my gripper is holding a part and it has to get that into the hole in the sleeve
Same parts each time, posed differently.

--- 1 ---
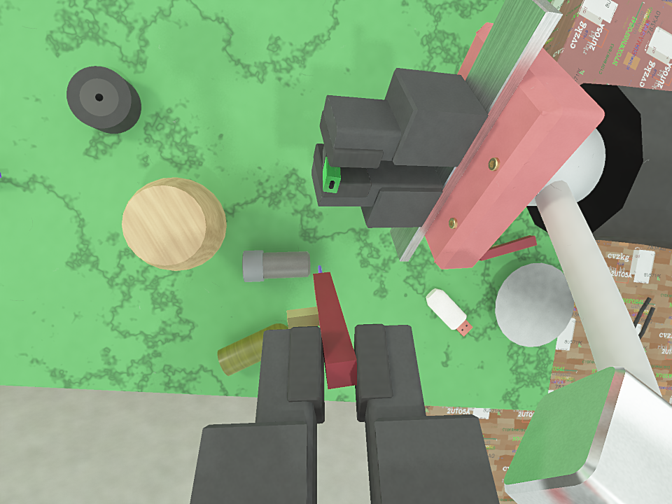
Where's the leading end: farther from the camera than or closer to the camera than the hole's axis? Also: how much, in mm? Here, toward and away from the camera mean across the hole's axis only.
Farther, 31.3 mm
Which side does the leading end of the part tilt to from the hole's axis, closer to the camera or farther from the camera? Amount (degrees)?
Farther, 30 deg
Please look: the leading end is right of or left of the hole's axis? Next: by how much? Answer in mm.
Left, 5.1 mm
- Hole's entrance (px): [331, 184]
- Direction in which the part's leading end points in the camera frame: [-0.14, -0.40, 0.91]

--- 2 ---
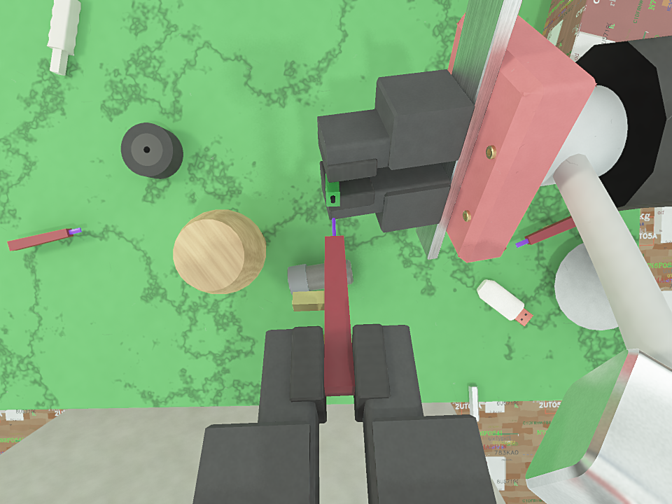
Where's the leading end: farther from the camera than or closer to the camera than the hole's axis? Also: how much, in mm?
0.0 mm
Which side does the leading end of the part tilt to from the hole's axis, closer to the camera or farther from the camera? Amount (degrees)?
0 deg
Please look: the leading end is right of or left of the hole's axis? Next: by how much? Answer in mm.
0.0 mm
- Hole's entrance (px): [332, 199]
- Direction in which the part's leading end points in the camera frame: [-0.03, -0.79, 0.61]

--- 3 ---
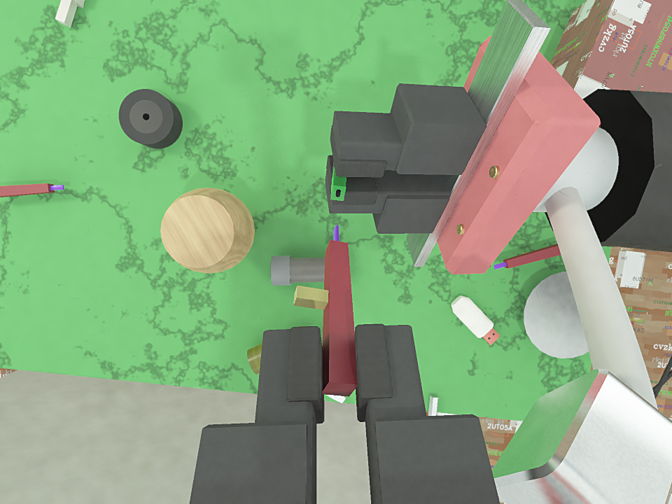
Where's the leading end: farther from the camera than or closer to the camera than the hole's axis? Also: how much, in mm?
Farther, 3.1 mm
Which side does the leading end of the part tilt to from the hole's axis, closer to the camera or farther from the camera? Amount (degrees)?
Farther, 5 deg
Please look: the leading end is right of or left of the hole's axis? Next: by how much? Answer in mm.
0.0 mm
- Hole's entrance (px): [338, 193]
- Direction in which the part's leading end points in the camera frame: [-0.02, -0.74, 0.67]

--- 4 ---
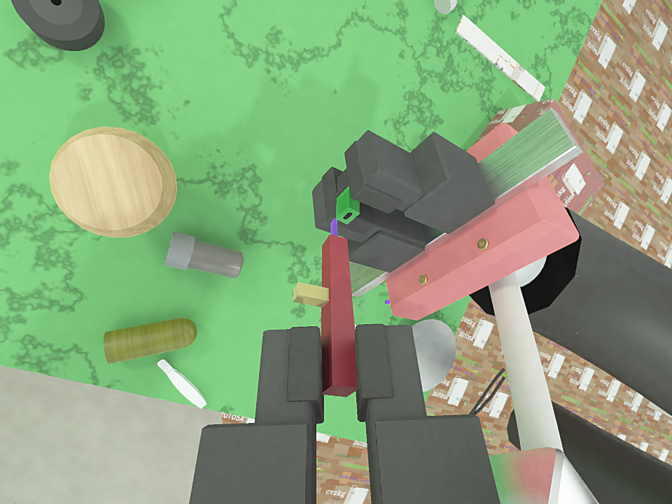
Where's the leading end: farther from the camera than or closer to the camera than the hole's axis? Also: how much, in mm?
Farther, 1.9 mm
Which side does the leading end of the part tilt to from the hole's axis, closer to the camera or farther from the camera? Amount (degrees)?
0 deg
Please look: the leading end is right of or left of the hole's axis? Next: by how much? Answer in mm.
Left, 5.2 mm
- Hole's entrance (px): [347, 216]
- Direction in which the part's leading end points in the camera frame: [-0.03, -0.79, 0.61]

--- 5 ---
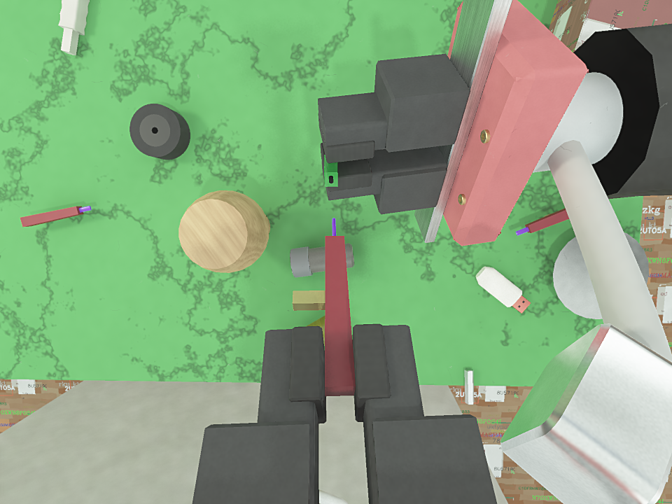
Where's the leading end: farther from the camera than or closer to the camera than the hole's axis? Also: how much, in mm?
Farther, 0.4 mm
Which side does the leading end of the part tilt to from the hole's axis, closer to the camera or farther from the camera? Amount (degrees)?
Farther, 2 deg
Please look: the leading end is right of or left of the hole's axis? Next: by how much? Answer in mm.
Right, 1.1 mm
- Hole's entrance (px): [331, 179]
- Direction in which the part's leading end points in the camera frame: [-0.03, -0.79, 0.61]

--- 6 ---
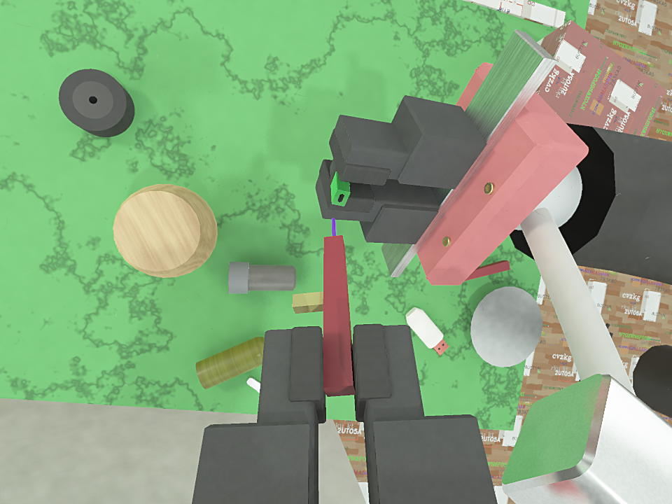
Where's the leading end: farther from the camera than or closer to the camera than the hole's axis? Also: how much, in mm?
Farther, 0.6 mm
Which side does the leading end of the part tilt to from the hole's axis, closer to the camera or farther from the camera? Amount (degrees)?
Closer, 2 deg
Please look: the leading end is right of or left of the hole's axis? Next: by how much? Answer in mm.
Left, 3.3 mm
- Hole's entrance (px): [340, 198]
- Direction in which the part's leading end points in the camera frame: [-0.03, -0.79, 0.61]

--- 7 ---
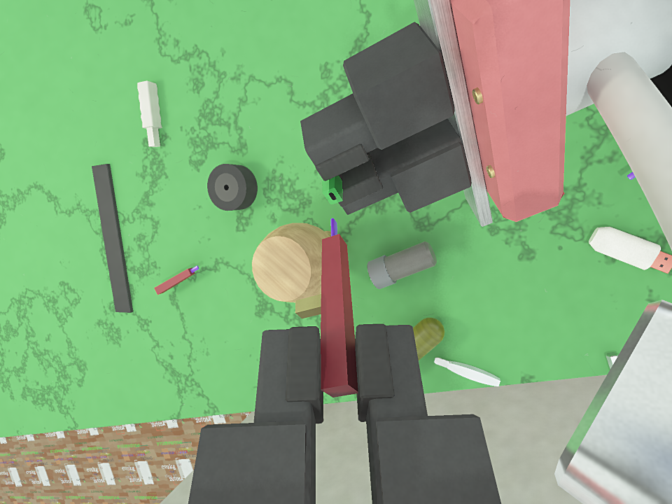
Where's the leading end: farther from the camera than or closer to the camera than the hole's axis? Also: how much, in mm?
Farther, 1.0 mm
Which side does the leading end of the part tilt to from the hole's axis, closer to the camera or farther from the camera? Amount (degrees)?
Farther, 1 deg
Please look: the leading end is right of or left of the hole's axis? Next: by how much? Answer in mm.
Right, 0.5 mm
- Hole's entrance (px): [332, 196]
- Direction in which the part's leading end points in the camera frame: [-0.03, -0.79, 0.61]

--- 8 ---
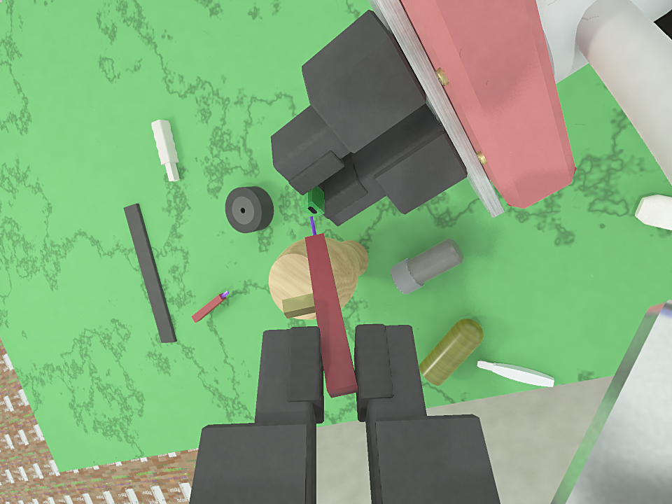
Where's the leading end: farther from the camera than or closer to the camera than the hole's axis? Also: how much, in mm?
Farther, 2.7 mm
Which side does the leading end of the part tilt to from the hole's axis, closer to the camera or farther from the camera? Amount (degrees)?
Closer, 2 deg
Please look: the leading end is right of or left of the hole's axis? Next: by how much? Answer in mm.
Left, 0.2 mm
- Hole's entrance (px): [312, 210]
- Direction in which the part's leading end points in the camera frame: [-0.18, -0.81, 0.56]
